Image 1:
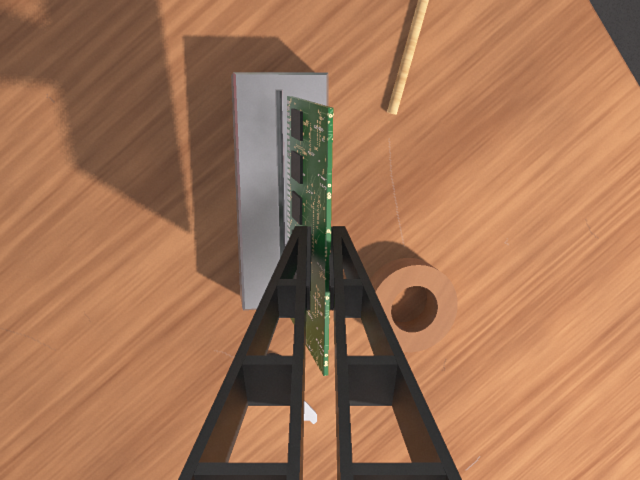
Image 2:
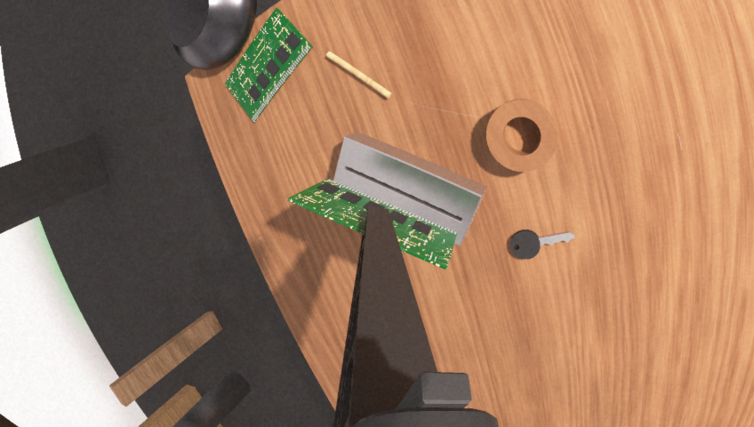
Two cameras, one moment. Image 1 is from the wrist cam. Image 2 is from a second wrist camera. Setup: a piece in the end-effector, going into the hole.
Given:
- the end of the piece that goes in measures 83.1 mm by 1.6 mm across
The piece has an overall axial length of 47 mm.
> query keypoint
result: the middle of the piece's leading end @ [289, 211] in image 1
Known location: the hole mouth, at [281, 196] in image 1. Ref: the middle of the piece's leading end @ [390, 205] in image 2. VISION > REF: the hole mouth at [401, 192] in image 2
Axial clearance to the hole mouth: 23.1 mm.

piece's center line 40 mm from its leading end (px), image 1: [320, 244]
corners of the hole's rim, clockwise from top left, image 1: [276, 93], [282, 93], [286, 291], [281, 292]
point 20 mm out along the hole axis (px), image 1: [288, 204]
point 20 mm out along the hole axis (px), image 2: [389, 202]
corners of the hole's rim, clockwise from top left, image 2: [347, 166], [460, 217], [458, 221], [346, 169]
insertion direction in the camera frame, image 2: [0.41, -0.36, 0.84]
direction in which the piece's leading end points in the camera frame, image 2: [0.30, -0.30, 0.90]
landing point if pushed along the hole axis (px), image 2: [404, 193]
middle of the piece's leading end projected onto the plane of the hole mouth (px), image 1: [281, 202]
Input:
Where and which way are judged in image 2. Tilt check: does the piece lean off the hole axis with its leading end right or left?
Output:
left
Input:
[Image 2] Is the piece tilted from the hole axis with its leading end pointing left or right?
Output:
left
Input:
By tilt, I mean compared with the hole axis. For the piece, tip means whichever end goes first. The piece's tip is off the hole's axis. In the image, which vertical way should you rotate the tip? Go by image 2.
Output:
Up
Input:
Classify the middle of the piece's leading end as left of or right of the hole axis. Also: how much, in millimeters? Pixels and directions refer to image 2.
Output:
right, 2 mm
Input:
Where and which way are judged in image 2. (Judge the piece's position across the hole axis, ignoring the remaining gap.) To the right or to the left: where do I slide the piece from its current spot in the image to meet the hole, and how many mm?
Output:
To the left, 2 mm
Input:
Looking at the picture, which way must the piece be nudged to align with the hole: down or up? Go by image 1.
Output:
Up
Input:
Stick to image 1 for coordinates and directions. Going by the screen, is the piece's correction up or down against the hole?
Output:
The correction is up on the screen.
